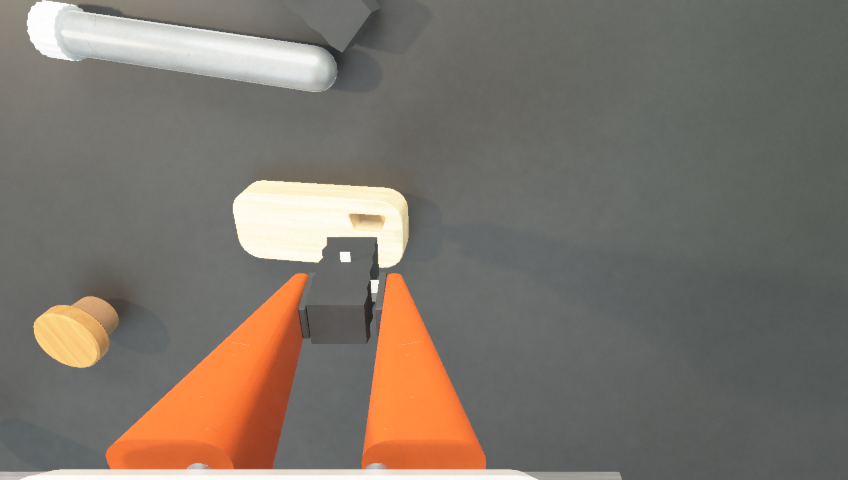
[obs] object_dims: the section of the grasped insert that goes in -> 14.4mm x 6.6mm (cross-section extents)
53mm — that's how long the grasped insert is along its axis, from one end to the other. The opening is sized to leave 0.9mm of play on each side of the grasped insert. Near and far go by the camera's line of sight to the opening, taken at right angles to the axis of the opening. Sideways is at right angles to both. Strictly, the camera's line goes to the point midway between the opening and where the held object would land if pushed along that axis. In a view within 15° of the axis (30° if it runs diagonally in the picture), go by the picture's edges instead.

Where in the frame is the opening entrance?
[367, 223]
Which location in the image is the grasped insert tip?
[356, 242]
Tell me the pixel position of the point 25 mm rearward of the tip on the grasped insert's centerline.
[348, 275]
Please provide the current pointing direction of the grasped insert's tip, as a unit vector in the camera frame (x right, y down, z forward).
[0.00, -0.48, 0.88]
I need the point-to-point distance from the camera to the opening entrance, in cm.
22.2 cm
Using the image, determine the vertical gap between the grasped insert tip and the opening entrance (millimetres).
16
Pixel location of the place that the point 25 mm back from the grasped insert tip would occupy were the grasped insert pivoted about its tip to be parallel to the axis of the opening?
[338, 275]
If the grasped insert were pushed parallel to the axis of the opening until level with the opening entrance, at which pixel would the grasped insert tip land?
[366, 224]
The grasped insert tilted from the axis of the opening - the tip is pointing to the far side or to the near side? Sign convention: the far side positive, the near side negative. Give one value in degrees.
4
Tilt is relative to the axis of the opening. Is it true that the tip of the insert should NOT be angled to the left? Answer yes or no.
yes
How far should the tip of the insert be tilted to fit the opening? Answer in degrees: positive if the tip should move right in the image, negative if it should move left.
+7°
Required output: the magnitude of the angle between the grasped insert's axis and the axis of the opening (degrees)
8
